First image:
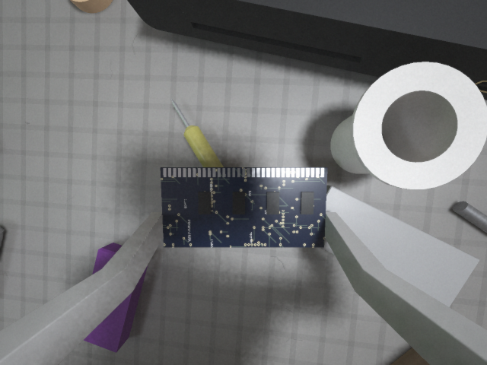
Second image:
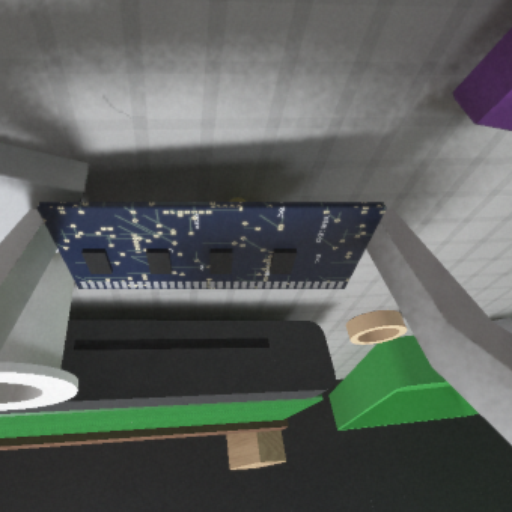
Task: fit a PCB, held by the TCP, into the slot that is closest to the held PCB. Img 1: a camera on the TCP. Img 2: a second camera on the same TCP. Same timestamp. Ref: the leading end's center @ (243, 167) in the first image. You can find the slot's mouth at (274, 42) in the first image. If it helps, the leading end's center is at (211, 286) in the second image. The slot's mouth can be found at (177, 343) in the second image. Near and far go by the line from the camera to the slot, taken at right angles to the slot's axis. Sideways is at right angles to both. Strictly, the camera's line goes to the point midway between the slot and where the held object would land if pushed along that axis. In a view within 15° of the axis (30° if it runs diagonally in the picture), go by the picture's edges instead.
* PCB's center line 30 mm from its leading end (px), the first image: (243, 238)
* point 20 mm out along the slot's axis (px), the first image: (261, 92)
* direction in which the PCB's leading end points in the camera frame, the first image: [0.00, -0.99, -0.10]
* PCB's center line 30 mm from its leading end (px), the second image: (211, 216)
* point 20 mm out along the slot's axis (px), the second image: (189, 323)
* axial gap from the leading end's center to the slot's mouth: 51 mm
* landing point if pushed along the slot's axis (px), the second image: (174, 349)
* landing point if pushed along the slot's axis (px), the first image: (277, 39)
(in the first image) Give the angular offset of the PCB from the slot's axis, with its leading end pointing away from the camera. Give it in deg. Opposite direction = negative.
-1
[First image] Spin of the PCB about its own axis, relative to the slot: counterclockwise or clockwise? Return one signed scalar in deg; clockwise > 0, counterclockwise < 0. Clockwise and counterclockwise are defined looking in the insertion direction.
+5
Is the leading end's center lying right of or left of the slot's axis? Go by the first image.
right
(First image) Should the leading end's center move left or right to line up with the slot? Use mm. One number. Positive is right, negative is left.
-1
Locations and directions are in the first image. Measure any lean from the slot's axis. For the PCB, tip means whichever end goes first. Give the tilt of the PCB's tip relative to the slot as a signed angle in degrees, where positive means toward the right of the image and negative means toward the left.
-15°
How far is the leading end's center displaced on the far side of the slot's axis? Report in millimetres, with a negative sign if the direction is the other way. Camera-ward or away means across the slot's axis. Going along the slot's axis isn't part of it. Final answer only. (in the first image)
-2
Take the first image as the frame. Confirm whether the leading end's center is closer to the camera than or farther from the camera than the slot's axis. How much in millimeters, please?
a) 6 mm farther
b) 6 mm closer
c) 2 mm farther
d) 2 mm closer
d
